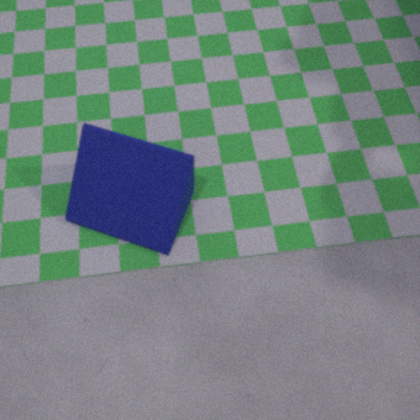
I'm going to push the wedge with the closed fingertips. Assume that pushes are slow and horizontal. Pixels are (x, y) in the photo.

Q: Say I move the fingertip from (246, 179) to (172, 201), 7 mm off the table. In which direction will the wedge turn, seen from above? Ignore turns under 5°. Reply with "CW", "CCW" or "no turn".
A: CW
